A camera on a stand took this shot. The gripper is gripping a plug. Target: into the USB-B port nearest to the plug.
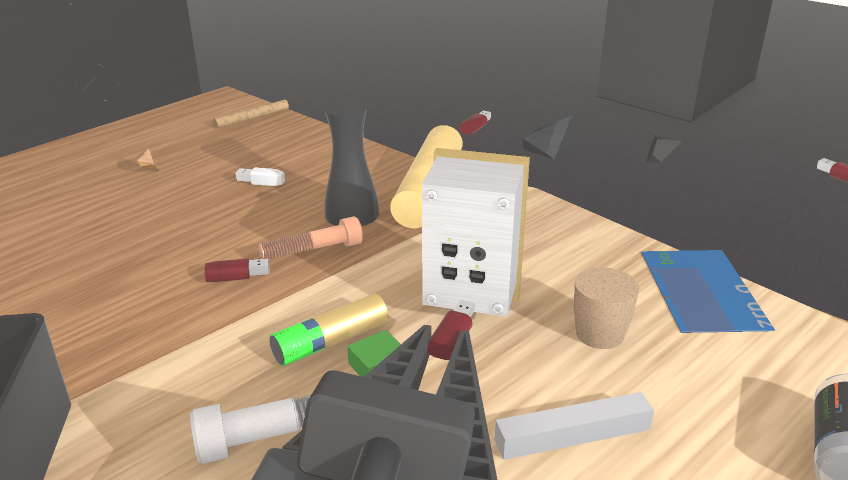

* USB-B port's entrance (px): [477, 276]
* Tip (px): [467, 306]
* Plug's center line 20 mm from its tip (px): [453, 328]
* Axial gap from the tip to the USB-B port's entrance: 25.3 mm
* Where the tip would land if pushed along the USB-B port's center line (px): [476, 279]
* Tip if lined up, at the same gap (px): [468, 303]

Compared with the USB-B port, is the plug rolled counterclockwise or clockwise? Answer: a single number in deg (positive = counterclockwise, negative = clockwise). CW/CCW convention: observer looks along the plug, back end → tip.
1

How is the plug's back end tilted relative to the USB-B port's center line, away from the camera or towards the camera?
Away

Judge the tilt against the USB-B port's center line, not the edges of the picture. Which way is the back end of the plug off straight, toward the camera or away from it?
Away from the camera, by 3°.

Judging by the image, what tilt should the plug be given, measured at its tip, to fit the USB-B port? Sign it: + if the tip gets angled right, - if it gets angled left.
-9°

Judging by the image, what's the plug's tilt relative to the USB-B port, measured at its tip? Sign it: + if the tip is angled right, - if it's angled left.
9°

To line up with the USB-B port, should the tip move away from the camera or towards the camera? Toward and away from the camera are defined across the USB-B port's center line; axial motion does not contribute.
Towards

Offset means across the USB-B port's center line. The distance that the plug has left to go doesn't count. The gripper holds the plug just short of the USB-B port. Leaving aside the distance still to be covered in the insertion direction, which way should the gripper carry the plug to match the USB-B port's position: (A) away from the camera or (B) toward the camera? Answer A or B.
B
